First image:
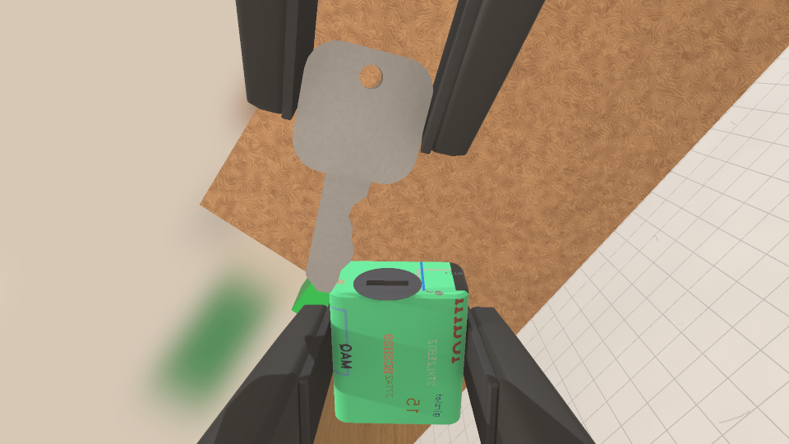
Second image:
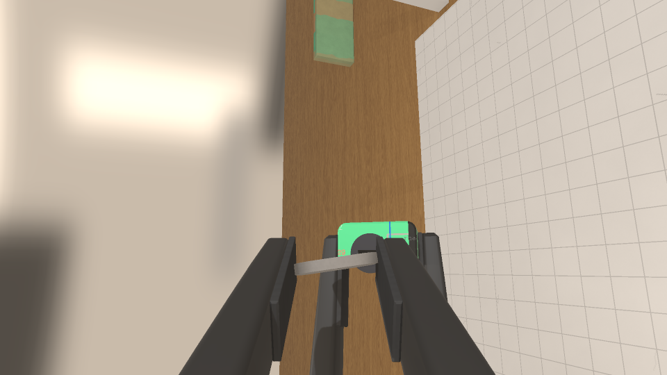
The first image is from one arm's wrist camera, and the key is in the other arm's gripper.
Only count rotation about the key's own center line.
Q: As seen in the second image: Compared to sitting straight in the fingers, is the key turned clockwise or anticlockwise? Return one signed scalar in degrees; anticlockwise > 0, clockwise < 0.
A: 8

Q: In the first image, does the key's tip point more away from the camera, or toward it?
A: away

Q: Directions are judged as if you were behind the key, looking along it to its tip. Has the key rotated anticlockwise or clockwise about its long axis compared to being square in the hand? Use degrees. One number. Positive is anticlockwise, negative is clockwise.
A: 8
